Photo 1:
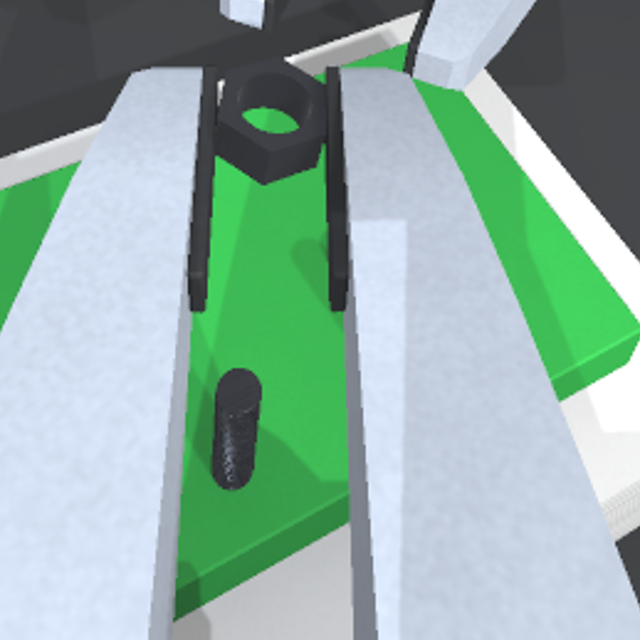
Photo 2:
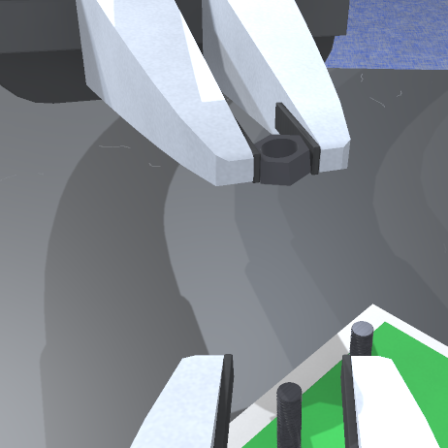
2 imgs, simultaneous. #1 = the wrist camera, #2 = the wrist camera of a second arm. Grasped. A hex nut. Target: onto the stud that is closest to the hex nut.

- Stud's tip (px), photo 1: (239, 389)
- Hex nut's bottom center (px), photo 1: (266, 137)
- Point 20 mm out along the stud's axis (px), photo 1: (246, 305)
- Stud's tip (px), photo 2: (289, 391)
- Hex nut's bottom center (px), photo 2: (281, 171)
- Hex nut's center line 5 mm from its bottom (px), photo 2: (279, 148)
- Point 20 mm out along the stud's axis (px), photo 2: (289, 328)
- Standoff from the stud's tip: 56 mm
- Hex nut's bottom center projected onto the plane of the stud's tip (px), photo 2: (282, 379)
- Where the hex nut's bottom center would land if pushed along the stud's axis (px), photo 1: (240, 421)
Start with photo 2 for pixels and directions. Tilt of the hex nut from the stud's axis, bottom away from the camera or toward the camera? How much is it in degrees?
Away, 2°
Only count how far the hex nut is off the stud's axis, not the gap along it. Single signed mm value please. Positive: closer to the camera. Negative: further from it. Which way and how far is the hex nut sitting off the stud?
-4
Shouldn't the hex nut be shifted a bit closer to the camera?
Yes
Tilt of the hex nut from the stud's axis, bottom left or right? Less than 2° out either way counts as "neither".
Right
